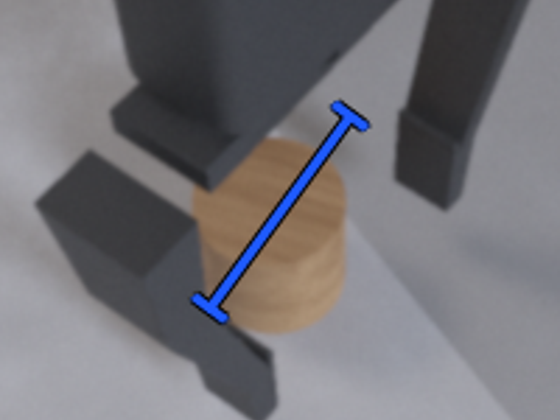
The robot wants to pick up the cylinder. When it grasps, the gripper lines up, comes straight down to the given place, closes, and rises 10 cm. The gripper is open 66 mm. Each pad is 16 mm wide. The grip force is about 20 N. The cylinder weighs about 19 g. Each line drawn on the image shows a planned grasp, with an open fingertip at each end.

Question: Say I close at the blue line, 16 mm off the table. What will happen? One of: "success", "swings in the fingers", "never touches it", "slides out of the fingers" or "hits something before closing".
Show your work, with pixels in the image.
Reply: Open fingertips: (209, 308) and (350, 116)
Way in: clear.
The fingers overlap it by 15 mm from their tips.
Width at the pads: 36 mm
Once gripped, the pads press on it head-on.
Weight: about 19 g
Center of mass: (272, 238), 2 mm horizontally from the middle of where it's gripped
The pads can hold that.
Answer: success
